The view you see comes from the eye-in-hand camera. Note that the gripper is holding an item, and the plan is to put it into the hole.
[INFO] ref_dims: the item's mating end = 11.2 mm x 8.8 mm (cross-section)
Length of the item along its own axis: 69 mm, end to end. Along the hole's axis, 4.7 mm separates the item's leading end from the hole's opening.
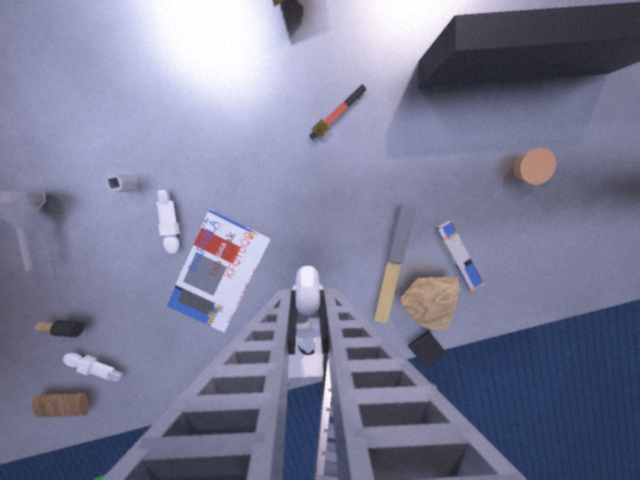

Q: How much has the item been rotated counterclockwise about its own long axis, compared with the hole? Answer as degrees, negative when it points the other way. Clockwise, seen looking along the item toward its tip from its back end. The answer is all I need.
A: 0
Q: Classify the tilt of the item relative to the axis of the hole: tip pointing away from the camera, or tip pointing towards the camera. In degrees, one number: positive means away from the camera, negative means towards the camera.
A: 0
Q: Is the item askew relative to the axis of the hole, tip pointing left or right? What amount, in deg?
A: 0 degrees
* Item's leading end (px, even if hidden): (308, 341)
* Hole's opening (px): (308, 344)
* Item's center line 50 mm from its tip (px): (307, 300)
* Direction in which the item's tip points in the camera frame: [-0.03, 0.61, 0.79]
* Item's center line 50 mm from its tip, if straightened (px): (307, 300)
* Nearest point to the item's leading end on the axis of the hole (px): (308, 341)
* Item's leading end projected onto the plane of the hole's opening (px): (308, 344)
